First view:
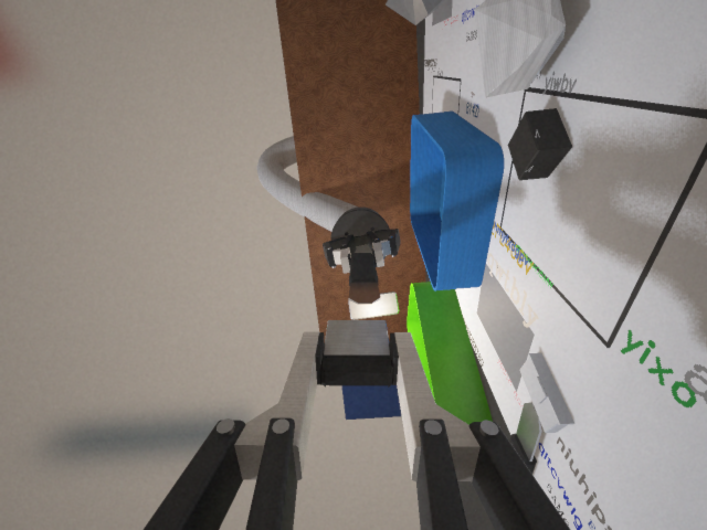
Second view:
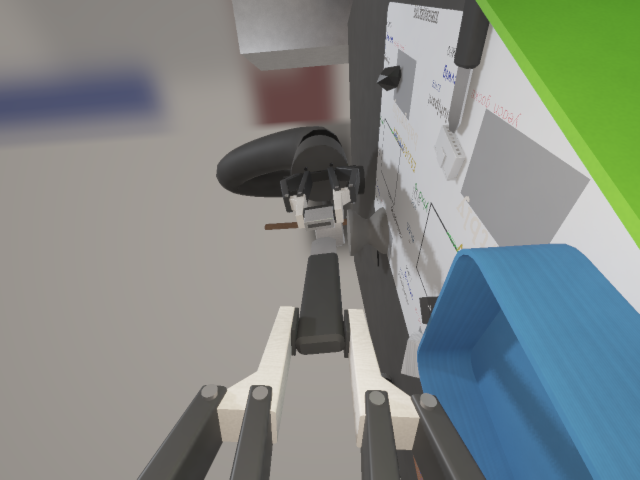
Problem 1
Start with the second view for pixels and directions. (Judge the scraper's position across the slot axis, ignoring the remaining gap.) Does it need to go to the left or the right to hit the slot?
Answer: left
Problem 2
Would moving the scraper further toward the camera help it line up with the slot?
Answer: No
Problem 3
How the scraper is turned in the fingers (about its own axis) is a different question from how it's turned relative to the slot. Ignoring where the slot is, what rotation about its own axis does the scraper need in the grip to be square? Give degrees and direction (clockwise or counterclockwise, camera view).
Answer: 10° clockwise
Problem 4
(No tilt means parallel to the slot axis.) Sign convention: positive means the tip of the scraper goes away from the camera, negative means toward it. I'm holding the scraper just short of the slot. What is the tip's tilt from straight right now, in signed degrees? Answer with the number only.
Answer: 10
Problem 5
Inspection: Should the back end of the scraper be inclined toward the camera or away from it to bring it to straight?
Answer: The back end should be inclined 10° away from the camera.
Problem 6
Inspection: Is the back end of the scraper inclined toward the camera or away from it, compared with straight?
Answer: The back end is inclined 10° toward the camera.
